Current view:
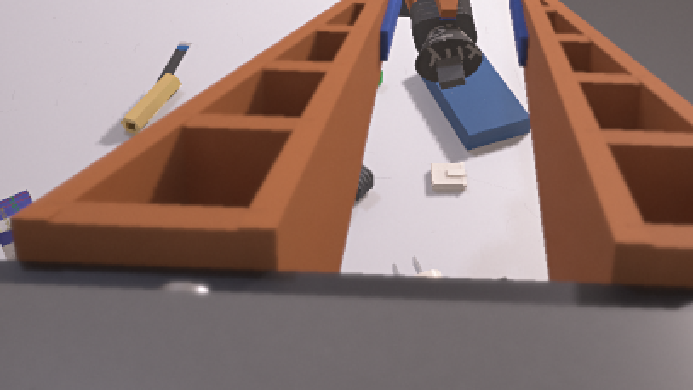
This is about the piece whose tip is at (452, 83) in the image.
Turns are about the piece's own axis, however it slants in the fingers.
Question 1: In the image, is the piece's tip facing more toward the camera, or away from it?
toward

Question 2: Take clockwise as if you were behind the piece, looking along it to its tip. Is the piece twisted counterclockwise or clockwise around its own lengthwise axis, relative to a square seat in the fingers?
clockwise

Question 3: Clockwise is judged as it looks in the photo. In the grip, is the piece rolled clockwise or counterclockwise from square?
counterclockwise

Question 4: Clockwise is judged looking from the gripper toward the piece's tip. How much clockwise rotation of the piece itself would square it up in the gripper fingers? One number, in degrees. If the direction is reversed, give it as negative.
-17
